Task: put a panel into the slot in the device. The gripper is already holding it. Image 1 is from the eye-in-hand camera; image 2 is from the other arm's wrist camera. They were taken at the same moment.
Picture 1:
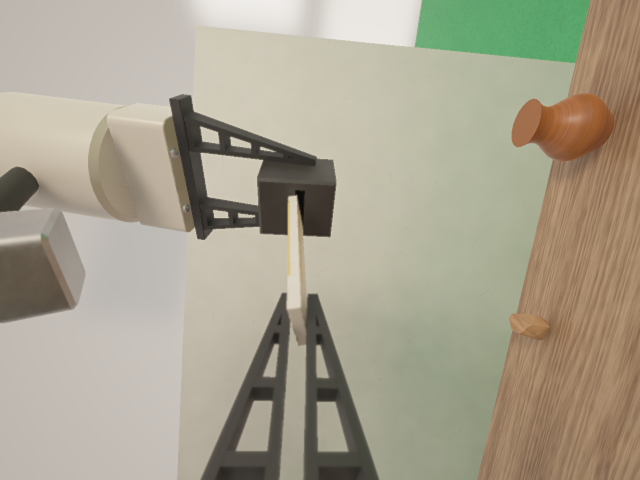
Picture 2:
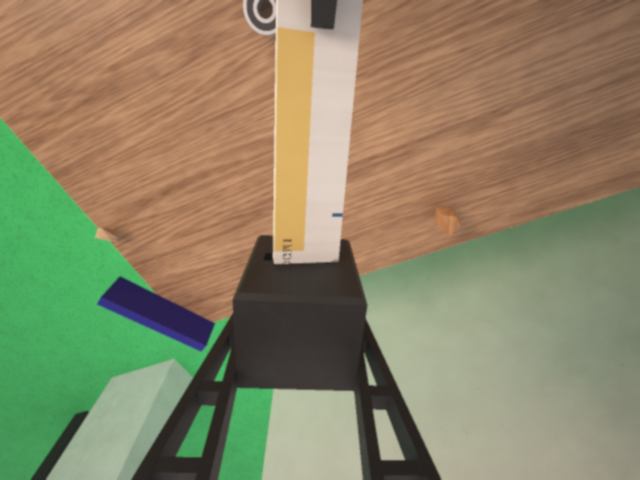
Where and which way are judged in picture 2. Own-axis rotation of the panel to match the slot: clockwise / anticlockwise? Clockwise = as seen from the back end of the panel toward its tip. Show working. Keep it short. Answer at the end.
Across its tip, its midline runs from (273, 261) to (336, 259)
Matched to the slot, that would run from (273, 258) to (337, 261)
So it's rolled about 11° anticlockwise
Answer: Clockwise
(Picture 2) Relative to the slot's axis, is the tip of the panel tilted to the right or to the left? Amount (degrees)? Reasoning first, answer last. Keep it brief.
Tip at (305, 260)
50 mm back along its center line: (315, 73)
If it were straight, that would be at (316, 71)
The difference has a component of 0.6 px to the left
At about 4.18 px/mm, that's 0.6 / 4.18 = 0.1 mm
Its back end leans asin(0.1 / 50) = 0° that way
Answer: 0°
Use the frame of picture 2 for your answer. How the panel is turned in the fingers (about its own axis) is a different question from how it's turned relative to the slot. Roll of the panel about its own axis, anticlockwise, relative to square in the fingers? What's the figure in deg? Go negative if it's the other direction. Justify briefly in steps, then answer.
Across its tip, its midline runs from (273, 261) to (336, 259)
Square in the fingers, that would run from (273, 258) to (337, 261)
So it's rolled about 11° anticlockwise
Answer: 11
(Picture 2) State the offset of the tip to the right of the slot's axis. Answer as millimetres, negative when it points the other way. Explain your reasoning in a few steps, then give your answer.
Tip at (305, 260), slot at (297, 258)
Gap along the axis ≈ 0.3 mm
Pushed straight in, it lands at (305, 261)
Its miss has a component of 8.7 px to the right
Scale that way ≈ 3.29 px/mm
Offset = 8.7 / 3.29 = 2.6 mm
Answer: 2.6
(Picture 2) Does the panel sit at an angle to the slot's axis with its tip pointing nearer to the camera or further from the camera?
Nearer
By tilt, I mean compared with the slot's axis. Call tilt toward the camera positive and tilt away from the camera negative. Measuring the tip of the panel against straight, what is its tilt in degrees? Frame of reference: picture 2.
+3°
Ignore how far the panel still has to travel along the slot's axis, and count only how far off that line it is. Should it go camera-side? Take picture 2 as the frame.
No.
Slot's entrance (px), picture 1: (299, 207)
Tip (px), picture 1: (295, 212)
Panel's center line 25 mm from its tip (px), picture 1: (296, 240)
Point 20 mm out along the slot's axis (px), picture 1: (297, 229)
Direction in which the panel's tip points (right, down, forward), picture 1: [-0.08, -0.58, 0.81]
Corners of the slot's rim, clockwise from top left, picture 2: (265, 252), (329, 256), (329, 263), (263, 260)
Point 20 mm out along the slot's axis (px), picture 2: (299, 194)
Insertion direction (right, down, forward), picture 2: [-0.07, 0.91, 0.40]
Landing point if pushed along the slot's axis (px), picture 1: (295, 212)
